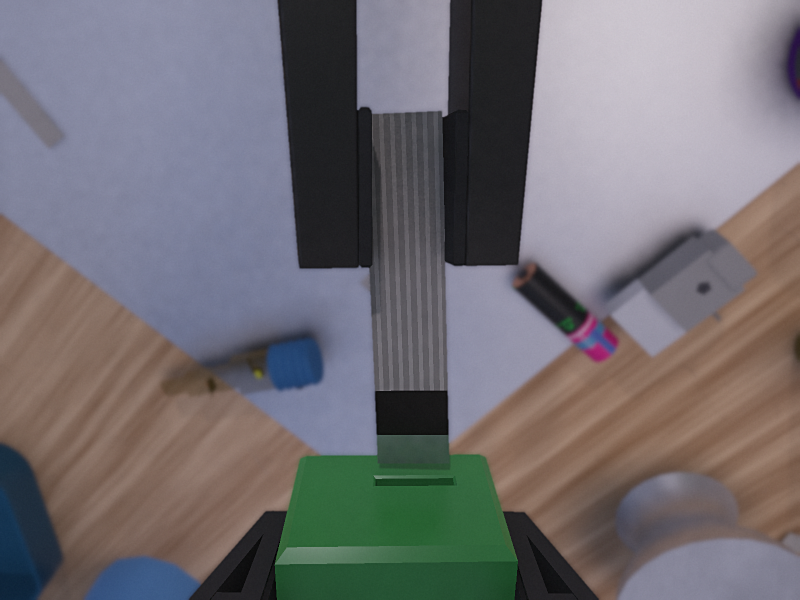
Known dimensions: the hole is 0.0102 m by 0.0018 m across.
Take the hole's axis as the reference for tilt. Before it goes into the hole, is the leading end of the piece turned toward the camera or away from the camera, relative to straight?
toward
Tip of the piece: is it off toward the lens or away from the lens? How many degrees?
Toward the lens, 7°
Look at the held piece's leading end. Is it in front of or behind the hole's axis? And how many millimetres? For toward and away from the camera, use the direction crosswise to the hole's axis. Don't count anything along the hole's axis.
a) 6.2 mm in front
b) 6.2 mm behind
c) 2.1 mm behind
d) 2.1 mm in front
c
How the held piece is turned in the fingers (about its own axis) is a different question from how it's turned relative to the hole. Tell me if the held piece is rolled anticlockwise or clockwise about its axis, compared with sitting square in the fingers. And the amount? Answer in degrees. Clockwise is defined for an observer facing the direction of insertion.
15 degrees clockwise
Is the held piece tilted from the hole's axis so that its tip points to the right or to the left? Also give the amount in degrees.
3 degrees right
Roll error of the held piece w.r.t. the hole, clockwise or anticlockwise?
clockwise
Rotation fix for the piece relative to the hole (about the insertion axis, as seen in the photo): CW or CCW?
CCW
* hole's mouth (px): [414, 480]
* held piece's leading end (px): [413, 461]
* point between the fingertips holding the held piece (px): [404, 262]
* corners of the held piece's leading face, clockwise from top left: [378, 459], [449, 459], [449, 463], [377, 463]
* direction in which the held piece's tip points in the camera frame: [0.03, 0.98, 0.18]
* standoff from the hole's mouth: 1.5 mm
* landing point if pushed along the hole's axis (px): [413, 471]
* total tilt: 7 degrees
